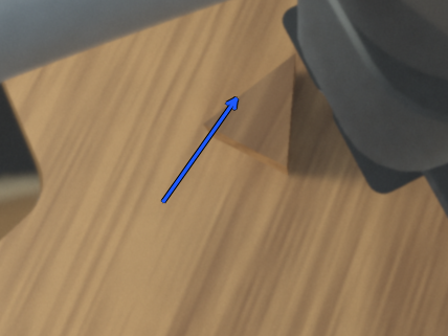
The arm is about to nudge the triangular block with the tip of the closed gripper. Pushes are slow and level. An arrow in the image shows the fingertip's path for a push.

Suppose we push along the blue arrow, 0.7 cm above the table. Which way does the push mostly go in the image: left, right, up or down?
up

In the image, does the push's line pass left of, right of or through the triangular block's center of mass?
Left of it

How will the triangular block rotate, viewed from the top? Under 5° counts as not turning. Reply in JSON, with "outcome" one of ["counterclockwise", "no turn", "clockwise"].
{"outcome": "clockwise"}
